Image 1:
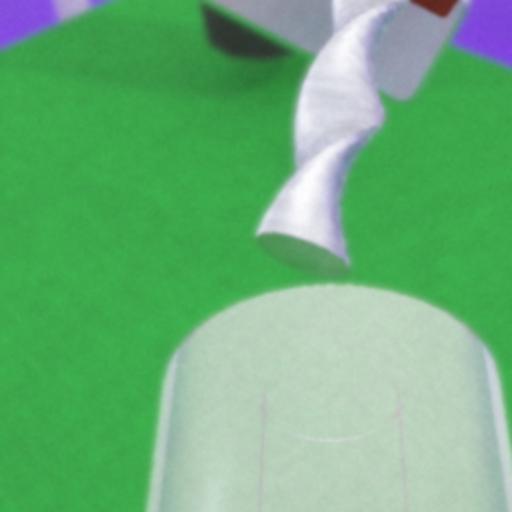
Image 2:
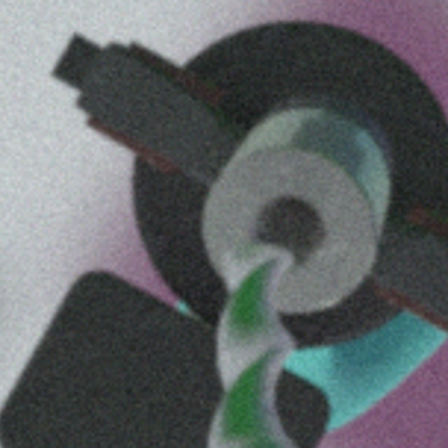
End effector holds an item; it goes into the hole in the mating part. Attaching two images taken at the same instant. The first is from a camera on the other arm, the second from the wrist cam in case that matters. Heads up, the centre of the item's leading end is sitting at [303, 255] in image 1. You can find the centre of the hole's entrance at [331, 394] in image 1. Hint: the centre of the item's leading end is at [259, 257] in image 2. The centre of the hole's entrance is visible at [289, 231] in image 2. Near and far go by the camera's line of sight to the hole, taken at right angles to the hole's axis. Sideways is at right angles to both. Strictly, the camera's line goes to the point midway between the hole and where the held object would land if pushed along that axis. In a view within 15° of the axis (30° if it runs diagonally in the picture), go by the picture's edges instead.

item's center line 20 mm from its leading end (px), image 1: [345, 95]
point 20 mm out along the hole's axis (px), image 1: [328, 189]
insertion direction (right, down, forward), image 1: [0.00, 0.65, -0.76]
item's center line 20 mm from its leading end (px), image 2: [256, 344]
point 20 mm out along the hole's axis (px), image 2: [261, 292]
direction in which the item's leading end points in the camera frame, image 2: [0.01, -0.46, 0.89]
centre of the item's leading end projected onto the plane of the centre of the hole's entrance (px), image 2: [277, 220]
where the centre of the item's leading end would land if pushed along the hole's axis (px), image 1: [301, 399]
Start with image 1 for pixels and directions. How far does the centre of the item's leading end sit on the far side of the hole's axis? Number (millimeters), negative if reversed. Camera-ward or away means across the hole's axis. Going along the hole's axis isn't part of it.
1
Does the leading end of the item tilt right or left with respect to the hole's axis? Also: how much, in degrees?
left, 10°
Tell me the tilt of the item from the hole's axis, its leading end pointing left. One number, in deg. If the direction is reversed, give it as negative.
10
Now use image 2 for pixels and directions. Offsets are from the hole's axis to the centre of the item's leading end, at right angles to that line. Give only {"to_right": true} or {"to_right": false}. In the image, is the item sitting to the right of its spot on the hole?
{"to_right": false}
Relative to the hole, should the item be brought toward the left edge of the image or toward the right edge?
It should be brought toward the right edge.
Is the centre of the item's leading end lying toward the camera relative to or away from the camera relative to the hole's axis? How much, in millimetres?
toward, 1 mm
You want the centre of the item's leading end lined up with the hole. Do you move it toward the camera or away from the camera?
away
